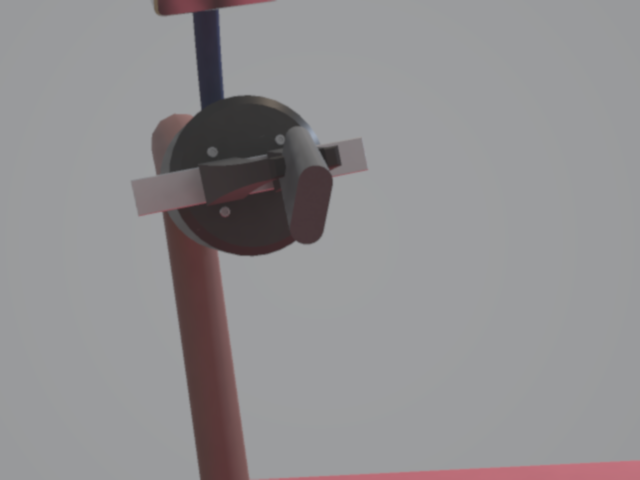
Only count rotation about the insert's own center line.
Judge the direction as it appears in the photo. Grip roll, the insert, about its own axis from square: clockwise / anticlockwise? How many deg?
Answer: 18 degrees clockwise

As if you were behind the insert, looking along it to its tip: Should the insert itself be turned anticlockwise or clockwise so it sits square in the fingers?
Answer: clockwise

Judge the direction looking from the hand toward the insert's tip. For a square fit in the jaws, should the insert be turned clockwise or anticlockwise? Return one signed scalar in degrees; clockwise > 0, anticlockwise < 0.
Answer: +18

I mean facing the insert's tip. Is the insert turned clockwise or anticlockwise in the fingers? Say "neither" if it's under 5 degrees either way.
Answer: clockwise
